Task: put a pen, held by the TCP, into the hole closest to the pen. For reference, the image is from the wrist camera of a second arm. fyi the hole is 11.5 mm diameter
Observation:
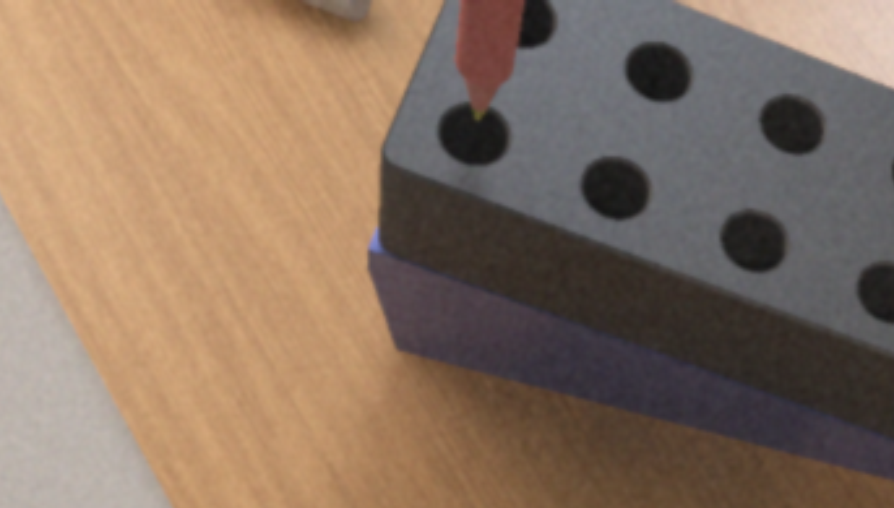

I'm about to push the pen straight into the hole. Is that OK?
Yes. It's lined up and straight, so guide it straight in.
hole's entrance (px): (474, 134)
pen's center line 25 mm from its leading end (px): (489, 26)
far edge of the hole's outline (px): (478, 105)
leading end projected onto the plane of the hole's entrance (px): (476, 134)
